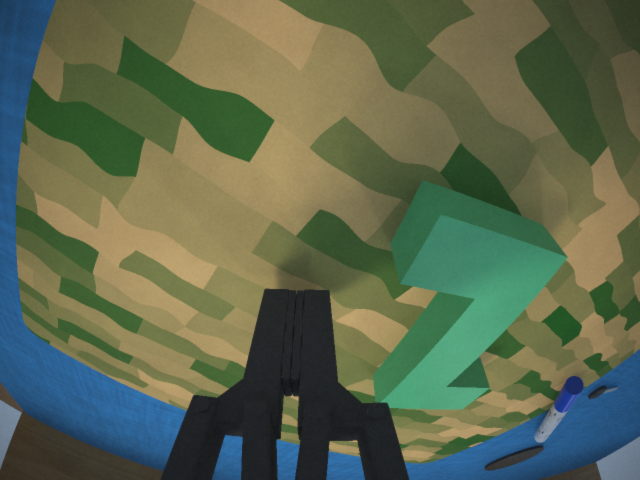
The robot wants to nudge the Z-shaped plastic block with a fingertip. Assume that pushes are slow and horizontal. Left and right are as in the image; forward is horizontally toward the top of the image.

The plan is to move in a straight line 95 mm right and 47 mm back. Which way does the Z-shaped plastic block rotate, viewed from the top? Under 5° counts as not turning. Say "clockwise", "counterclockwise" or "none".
counterclockwise

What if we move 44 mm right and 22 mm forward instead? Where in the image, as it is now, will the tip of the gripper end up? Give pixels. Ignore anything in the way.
(430, 254)

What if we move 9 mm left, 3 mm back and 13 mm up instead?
(269, 334)

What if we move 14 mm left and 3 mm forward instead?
(258, 294)
